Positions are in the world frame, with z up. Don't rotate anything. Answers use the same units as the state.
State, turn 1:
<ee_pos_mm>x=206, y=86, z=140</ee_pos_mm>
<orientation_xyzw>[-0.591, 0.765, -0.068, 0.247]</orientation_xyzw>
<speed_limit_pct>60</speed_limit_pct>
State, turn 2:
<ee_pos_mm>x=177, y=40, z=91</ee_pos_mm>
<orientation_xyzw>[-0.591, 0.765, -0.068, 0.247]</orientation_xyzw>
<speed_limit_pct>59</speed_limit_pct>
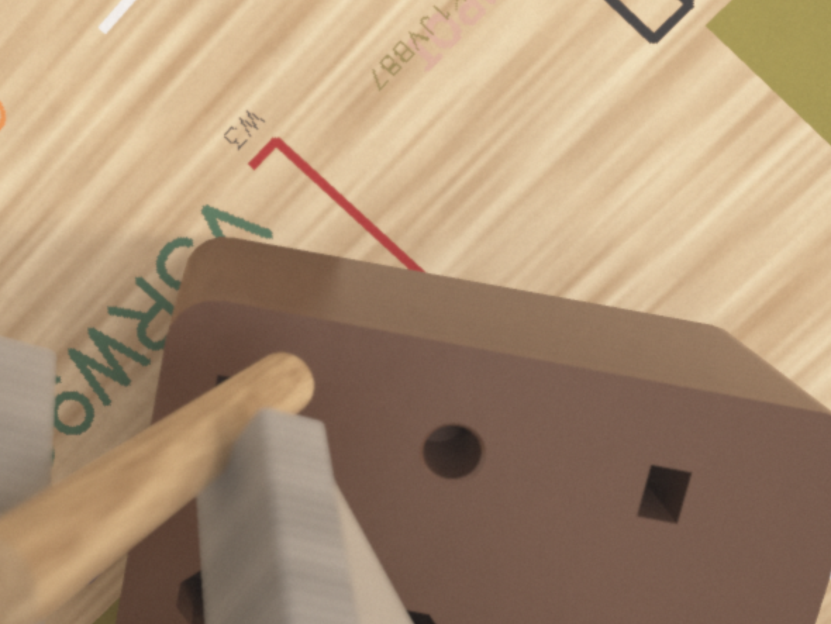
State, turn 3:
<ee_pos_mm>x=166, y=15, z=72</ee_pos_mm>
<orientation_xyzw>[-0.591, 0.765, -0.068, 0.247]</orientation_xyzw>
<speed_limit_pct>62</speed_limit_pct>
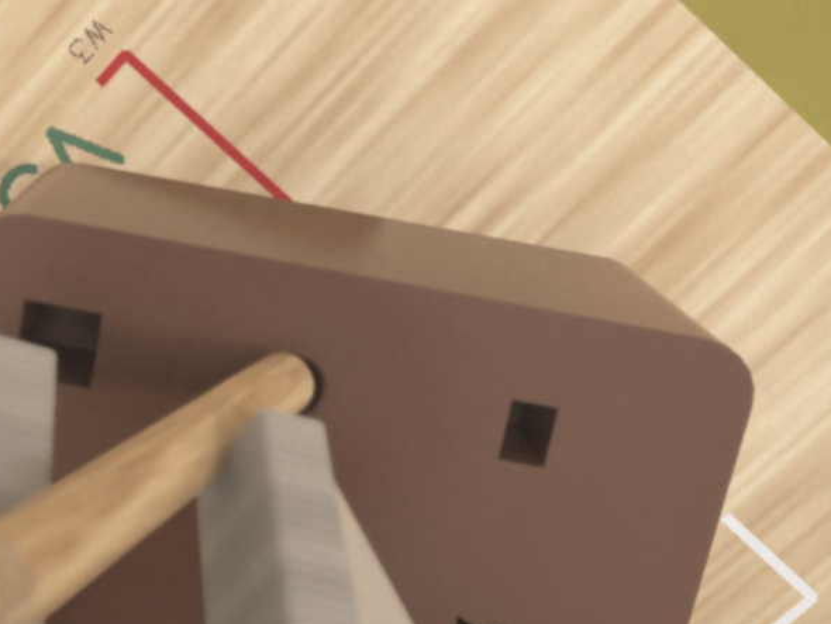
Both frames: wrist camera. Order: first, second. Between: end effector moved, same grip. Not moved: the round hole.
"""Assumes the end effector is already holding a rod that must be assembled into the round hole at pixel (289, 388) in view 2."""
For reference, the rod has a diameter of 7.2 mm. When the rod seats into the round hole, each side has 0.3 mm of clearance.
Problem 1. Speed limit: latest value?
62%
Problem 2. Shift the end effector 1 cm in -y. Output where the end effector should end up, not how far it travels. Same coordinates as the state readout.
x=166, y=5, z=72
